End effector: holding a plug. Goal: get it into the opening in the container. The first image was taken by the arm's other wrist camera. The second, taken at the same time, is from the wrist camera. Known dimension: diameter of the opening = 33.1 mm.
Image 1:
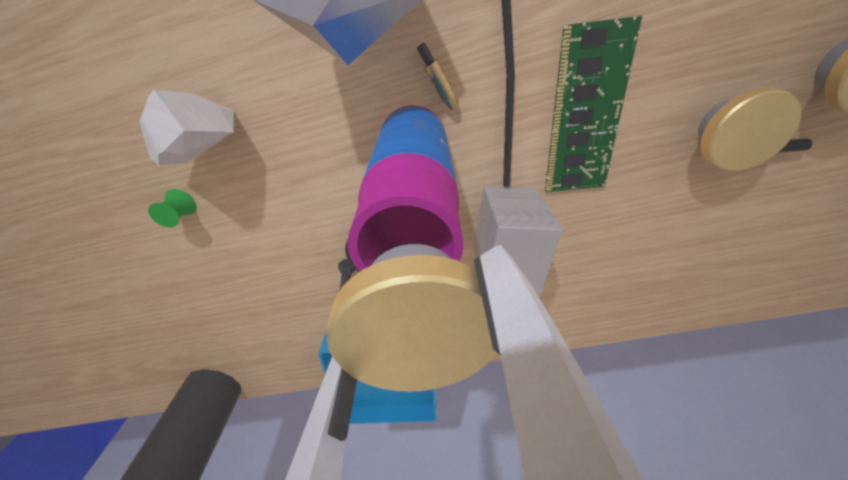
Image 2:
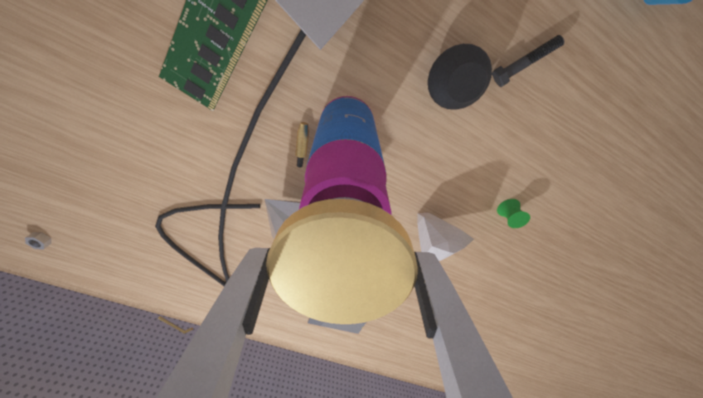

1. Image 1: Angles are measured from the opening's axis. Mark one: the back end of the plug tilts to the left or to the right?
right
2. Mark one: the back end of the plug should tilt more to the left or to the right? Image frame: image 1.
left
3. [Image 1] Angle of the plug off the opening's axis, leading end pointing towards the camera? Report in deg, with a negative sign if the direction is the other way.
1
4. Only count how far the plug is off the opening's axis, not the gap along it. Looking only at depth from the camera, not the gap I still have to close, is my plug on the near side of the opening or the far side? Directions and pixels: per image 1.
It's on the far side.
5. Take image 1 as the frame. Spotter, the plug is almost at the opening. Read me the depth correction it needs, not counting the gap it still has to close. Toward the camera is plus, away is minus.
+3.1 mm
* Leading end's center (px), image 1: (412, 280)
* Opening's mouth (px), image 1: (405, 247)
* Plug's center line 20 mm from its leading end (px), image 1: (417, 332)
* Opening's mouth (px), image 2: (344, 217)
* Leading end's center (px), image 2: (345, 229)
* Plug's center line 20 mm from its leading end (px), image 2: (341, 268)
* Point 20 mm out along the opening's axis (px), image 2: (344, 251)
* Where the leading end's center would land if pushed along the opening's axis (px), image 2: (345, 209)
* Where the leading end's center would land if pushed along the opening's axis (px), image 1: (413, 255)
